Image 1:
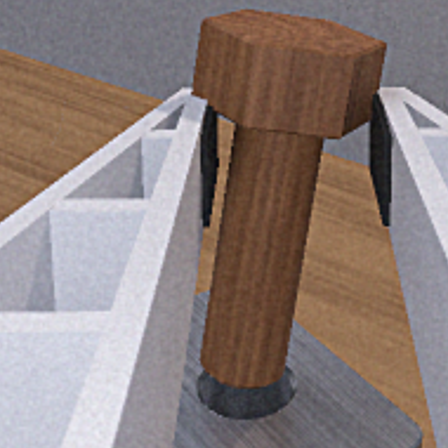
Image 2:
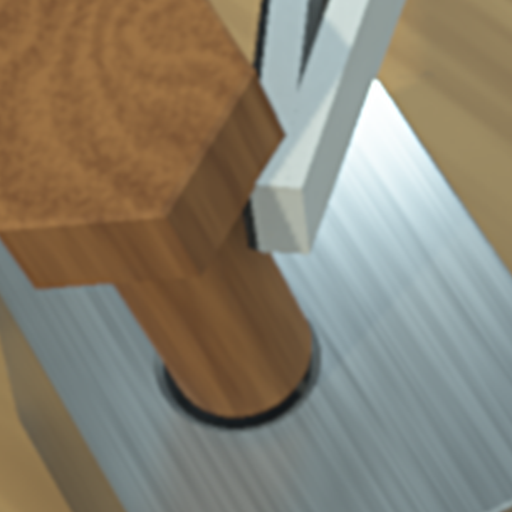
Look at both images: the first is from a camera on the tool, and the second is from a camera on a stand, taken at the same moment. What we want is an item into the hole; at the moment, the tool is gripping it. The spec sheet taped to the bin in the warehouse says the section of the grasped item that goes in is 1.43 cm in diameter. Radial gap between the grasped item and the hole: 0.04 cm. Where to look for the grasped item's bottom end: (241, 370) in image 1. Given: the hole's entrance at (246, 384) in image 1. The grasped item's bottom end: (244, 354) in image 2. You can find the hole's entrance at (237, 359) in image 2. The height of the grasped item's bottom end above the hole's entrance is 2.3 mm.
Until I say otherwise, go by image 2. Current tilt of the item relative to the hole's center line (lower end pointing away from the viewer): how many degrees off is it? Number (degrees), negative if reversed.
6
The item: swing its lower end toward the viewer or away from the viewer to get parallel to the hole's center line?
toward
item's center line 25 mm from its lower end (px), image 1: (263, 231)
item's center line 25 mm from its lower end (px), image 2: (182, 250)
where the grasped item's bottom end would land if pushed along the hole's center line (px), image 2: (245, 366)
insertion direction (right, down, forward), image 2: [0.01, 0.53, 0.85]
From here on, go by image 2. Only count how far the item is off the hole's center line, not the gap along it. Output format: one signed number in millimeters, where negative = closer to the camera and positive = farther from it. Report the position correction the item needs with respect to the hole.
0.9
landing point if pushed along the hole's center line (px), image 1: (241, 381)
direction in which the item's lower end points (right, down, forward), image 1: [-0.15, 0.96, 0.21]
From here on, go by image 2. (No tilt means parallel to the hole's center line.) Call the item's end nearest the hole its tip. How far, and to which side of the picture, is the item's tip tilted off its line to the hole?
11° to the right
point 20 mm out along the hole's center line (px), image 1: (244, 282)
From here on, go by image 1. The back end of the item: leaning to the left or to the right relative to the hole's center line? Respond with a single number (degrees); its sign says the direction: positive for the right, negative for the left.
9
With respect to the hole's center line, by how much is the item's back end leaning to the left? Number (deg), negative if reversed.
-9
